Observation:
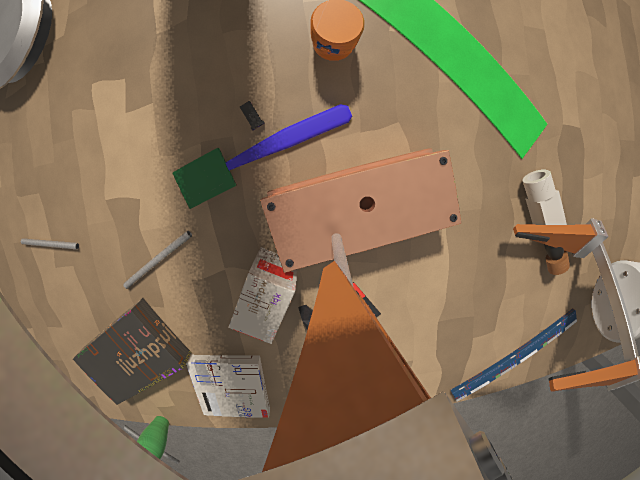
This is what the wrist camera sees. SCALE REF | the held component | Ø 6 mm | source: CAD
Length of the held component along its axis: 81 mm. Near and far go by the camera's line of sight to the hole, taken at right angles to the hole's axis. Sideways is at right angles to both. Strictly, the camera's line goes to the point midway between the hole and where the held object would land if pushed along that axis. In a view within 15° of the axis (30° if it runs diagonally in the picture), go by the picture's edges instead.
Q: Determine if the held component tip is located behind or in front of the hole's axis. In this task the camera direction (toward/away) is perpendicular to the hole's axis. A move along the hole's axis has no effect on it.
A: Behind
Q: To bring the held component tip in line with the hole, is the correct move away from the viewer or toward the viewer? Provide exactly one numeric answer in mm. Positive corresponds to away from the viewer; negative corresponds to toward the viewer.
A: -8
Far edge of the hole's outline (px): (370, 211)
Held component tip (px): (336, 238)
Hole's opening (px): (367, 204)
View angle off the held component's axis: 16°
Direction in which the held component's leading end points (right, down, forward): [0.00, -0.27, 0.96]
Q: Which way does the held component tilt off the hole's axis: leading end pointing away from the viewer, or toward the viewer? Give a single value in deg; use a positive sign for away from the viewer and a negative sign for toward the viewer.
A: 2
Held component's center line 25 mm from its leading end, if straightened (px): (339, 252)
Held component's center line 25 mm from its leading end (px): (338, 251)
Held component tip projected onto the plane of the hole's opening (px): (335, 234)
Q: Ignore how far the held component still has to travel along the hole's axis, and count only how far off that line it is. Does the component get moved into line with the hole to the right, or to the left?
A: right
